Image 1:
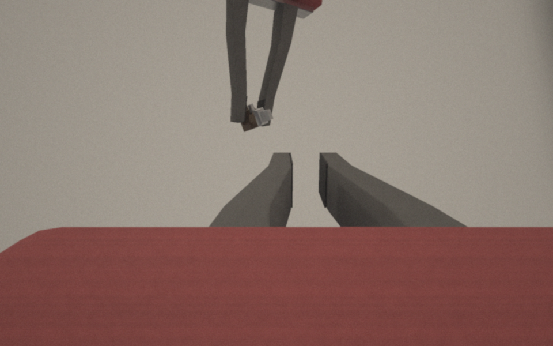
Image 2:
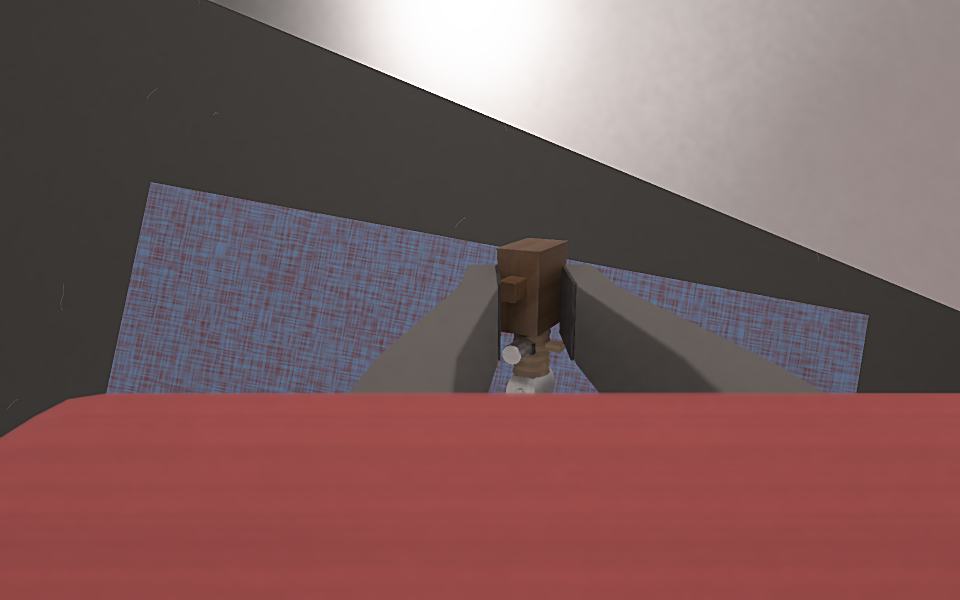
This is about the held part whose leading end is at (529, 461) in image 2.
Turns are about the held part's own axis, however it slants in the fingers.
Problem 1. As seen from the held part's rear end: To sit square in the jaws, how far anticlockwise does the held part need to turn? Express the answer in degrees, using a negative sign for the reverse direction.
27.7

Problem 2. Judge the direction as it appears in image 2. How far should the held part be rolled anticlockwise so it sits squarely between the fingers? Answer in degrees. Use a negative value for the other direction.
27.7

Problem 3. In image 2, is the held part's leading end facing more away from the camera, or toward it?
away

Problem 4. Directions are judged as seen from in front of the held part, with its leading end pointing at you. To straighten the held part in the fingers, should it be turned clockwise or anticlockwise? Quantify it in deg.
27.7° clockwise
